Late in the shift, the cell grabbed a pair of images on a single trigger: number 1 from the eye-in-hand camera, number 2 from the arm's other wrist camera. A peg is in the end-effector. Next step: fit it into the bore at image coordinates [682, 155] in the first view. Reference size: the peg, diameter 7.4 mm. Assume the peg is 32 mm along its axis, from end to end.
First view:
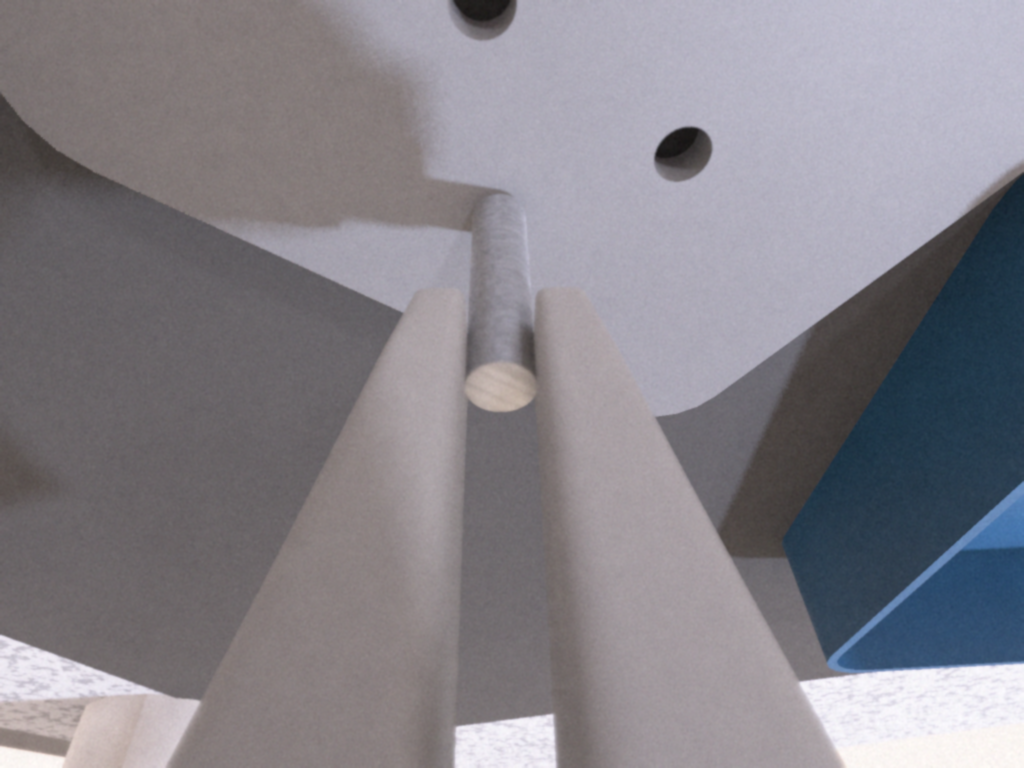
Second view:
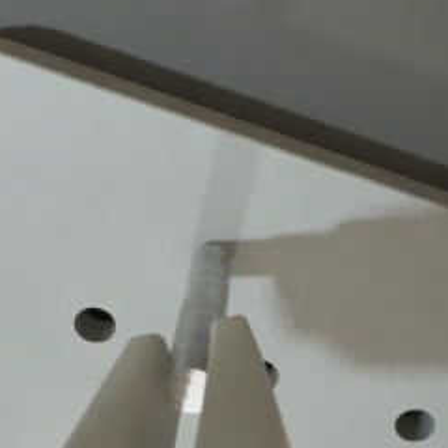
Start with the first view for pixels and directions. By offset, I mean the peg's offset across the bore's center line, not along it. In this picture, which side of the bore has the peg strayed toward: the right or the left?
It has strayed toward the left.
